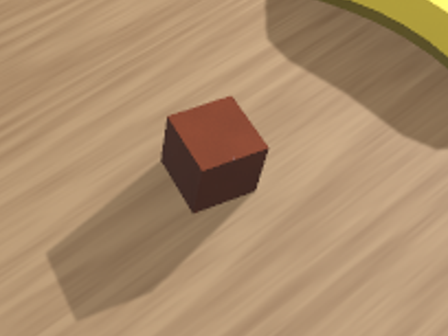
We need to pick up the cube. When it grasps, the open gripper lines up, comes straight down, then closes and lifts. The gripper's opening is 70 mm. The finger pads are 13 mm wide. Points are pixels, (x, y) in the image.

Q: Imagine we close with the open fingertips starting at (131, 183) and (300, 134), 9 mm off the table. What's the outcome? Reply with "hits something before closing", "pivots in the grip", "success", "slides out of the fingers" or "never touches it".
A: success
